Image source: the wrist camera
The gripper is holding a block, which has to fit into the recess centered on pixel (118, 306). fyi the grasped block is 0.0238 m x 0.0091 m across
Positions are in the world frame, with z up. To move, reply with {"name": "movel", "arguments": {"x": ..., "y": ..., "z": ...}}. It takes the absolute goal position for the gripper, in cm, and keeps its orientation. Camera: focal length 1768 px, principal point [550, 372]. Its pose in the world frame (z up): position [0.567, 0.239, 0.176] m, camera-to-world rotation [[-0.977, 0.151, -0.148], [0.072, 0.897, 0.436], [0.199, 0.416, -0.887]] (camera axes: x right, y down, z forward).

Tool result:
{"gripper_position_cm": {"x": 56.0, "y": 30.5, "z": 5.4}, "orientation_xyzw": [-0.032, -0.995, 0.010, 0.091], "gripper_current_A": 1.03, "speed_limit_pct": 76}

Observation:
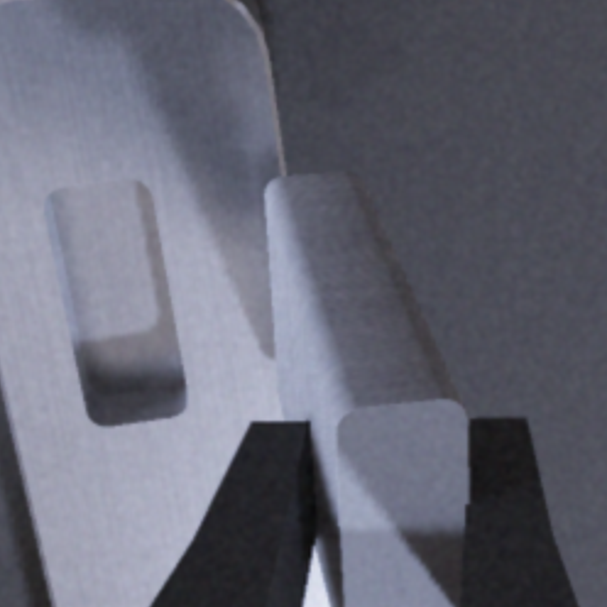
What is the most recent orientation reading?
[-0.032, -0.995, 0.010, 0.091]

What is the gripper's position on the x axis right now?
56.0

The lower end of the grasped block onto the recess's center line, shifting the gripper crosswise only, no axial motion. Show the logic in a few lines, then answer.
Now at {"x": 56.0, "y": 30.5, "z": 5.4}
Move by {"x": 1.9, "y": 0.0, "z": 0.0}
x: 56.0 + 1.9 = 57.9
y: 30.5 + 0.0 = 30.5
z: 5.4 + 0.0 = 5.4
Answer: {"name": "movel", "arguments": {"x": 57.9, "y": 30.5, "z": 5.4}}

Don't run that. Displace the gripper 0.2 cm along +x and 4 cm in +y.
{"name": "movel", "arguments": {"x": 56.2, "y": 34.5, "z": 5.4}}
